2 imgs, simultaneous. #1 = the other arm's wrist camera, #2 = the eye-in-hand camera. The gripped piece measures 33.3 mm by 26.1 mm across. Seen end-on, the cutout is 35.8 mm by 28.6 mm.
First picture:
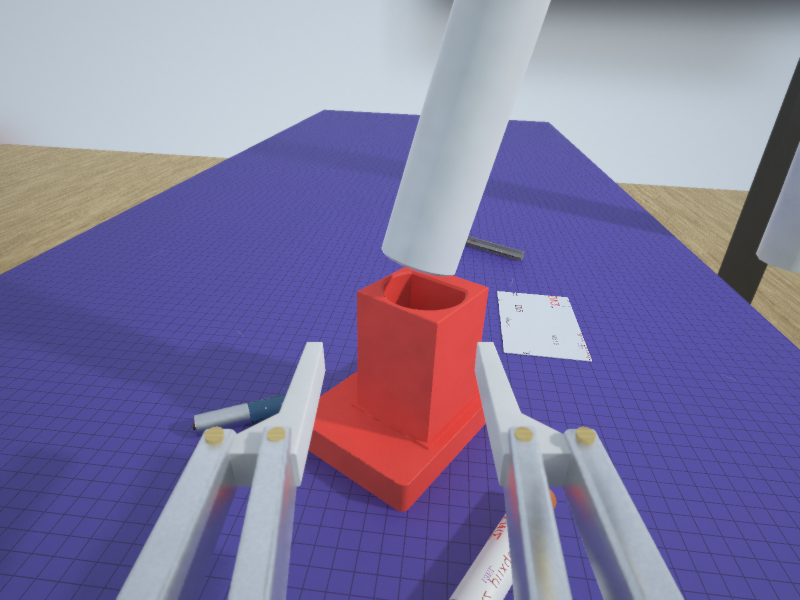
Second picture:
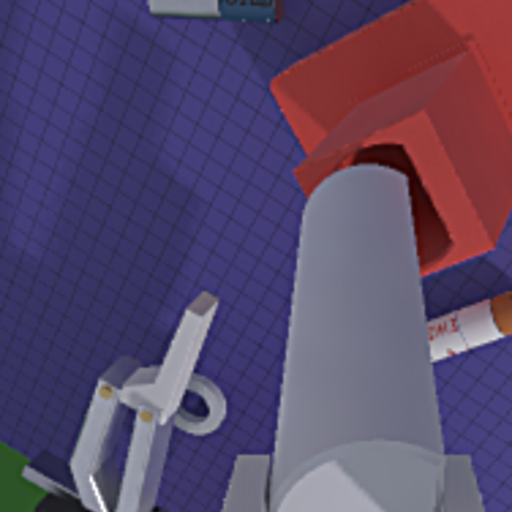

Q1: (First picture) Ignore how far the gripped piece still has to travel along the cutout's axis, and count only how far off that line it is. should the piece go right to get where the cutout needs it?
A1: yes
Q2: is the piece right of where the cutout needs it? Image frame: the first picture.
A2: no
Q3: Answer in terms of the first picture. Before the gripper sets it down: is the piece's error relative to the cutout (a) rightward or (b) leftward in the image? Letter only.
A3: b
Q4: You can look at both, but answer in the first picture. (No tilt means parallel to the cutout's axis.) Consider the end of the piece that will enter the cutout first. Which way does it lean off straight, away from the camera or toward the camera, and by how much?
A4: Toward the camera, 10°
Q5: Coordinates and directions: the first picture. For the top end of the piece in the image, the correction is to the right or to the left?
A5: left
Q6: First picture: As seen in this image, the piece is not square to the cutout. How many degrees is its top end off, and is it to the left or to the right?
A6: 14 degrees, to the right
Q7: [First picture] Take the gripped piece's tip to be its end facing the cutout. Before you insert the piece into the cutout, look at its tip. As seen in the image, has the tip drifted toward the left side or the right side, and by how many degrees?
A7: The left side, 14 degrees
